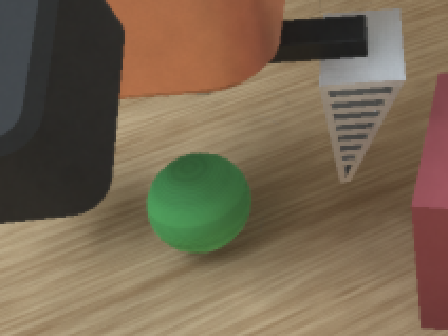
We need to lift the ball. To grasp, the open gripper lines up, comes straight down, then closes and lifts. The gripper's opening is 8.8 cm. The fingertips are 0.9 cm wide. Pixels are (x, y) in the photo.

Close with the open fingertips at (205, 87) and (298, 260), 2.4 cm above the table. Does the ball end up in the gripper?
No
